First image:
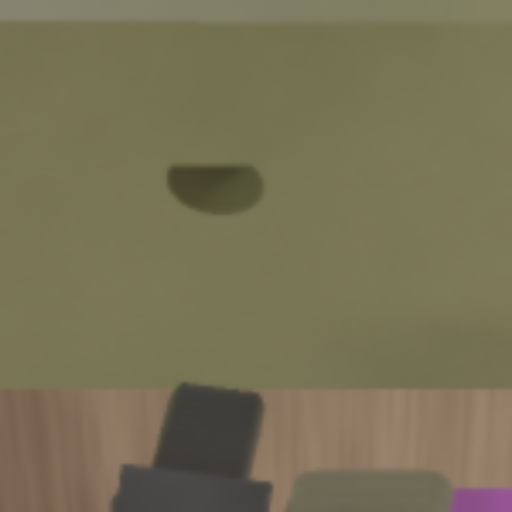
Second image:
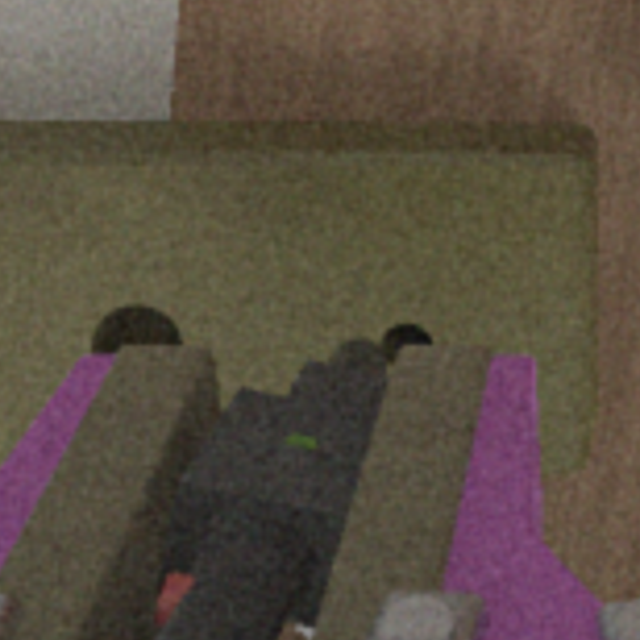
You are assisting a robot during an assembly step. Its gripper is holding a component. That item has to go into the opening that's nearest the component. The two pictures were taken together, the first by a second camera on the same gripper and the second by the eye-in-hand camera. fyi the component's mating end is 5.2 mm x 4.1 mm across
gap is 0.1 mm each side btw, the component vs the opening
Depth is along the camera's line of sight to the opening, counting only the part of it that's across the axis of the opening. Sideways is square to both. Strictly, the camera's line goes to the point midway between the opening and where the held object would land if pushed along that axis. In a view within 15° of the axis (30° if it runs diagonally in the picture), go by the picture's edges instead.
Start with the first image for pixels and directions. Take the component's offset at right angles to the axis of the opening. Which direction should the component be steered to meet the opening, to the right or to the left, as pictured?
It should be steered to the left.
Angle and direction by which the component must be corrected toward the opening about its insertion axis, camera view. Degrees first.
13° counterclockwise
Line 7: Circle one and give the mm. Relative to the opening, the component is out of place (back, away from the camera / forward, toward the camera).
Back, away from the camera, 3.6 mm
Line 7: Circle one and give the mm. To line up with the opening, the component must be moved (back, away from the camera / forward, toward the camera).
Forward, toward the camera, 3.6 mm
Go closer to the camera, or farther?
Closer.
